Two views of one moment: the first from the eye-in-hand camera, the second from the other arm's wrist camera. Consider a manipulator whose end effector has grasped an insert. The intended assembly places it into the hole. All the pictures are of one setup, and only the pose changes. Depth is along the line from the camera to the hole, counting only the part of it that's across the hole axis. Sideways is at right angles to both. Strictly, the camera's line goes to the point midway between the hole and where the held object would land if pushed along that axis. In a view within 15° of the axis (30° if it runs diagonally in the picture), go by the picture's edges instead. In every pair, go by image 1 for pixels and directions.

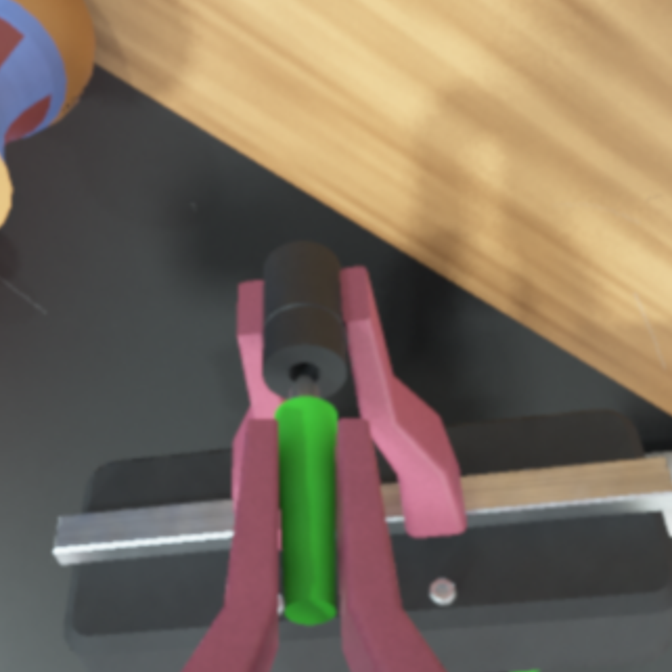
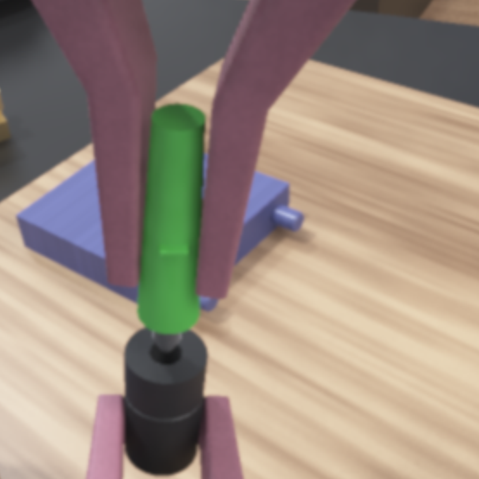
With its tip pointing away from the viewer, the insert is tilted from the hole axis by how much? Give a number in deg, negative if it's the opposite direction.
0

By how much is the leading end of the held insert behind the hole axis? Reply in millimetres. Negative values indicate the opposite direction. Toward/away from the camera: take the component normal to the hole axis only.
0

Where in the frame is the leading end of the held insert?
(304, 380)

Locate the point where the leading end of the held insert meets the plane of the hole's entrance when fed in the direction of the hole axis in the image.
(304, 374)

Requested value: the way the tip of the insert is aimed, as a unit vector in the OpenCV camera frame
[0.02, -0.73, 0.68]

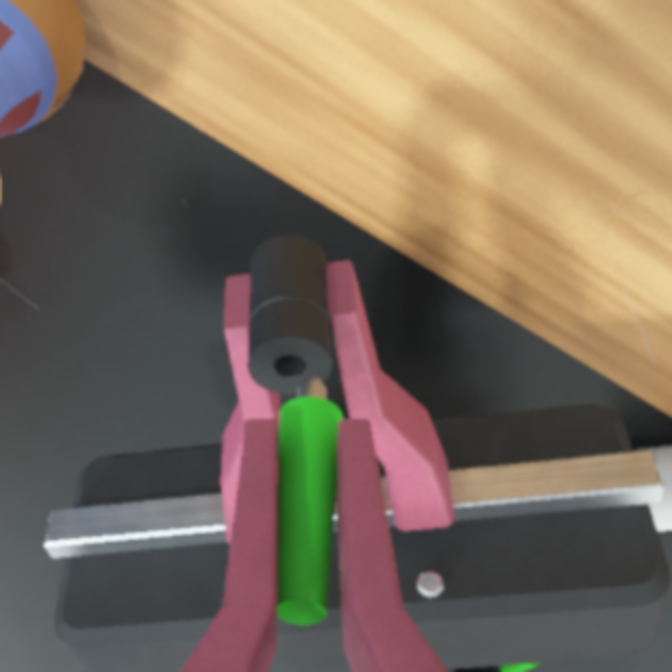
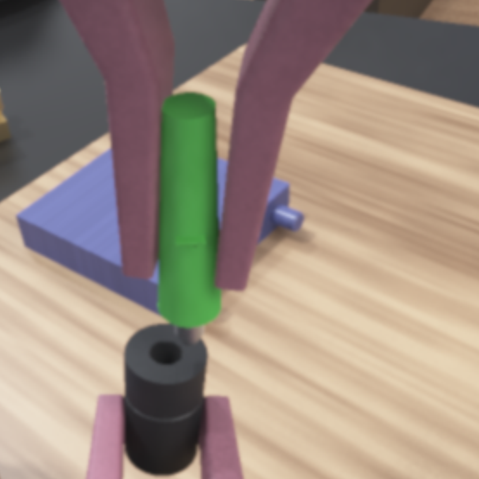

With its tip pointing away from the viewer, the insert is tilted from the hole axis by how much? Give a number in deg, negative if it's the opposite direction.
0

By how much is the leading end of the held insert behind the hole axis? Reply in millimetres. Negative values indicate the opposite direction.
0

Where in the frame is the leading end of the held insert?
(312, 379)

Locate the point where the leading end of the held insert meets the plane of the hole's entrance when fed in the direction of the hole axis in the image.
(312, 365)

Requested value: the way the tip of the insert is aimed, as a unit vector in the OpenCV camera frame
[0.08, -0.73, 0.68]

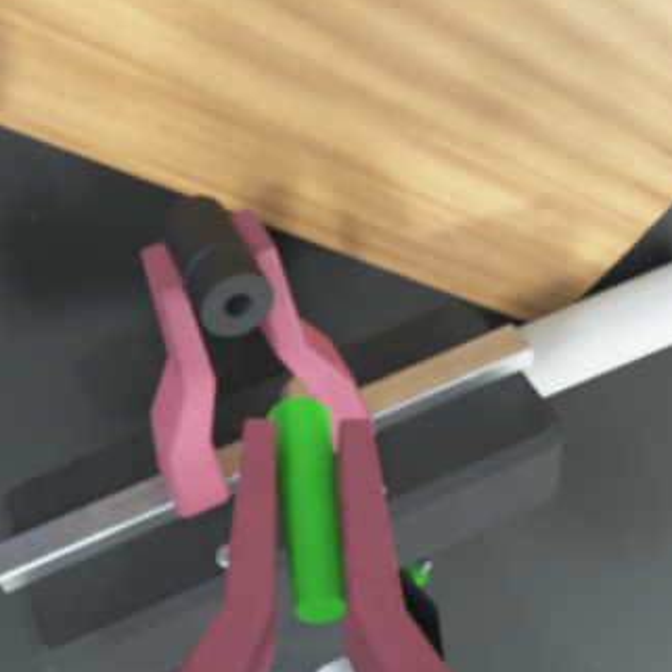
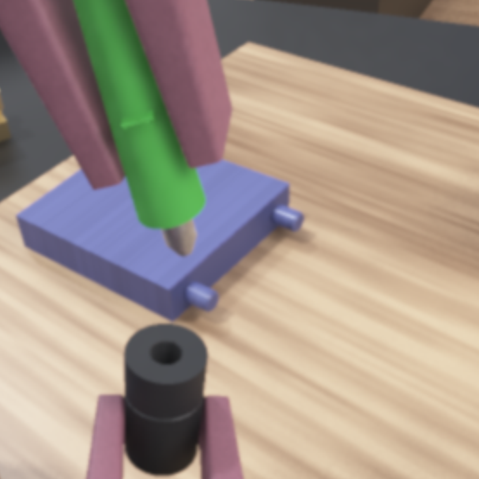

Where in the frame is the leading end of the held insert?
(294, 382)

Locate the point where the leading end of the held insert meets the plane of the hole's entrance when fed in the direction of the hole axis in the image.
(248, 302)

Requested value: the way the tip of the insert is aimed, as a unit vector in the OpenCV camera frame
[-0.05, -0.71, 0.70]
